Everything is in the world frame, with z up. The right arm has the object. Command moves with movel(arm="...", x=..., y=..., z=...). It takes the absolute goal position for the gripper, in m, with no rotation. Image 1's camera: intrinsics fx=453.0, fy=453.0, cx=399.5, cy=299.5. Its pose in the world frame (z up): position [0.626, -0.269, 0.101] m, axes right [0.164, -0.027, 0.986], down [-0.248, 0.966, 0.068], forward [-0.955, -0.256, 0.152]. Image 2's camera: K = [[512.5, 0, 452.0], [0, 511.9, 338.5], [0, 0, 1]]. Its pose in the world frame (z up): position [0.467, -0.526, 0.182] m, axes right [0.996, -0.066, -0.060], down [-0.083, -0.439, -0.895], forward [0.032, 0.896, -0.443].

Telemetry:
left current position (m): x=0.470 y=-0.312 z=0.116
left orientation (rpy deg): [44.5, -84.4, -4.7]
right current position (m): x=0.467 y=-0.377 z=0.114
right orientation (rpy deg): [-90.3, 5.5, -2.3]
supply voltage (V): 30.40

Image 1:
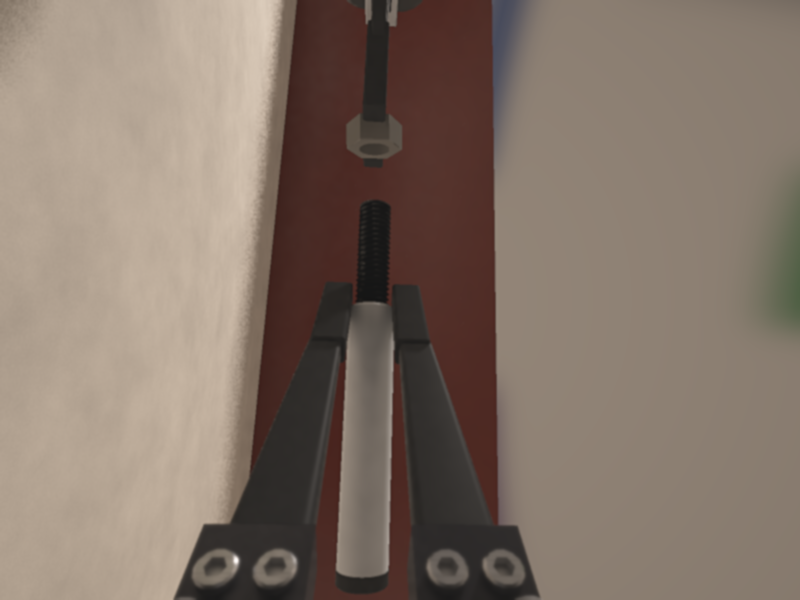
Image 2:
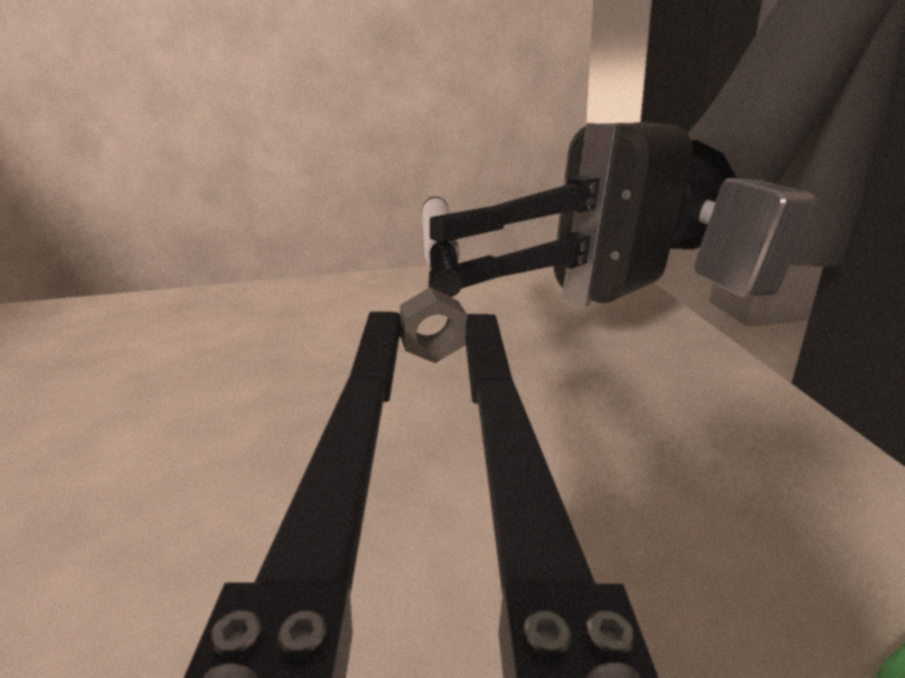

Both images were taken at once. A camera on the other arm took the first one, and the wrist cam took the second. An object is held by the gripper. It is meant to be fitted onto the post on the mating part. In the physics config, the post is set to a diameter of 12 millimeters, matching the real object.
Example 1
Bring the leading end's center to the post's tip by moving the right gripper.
movel(arm="right", x=0.475, y=-0.348, z=0.115)
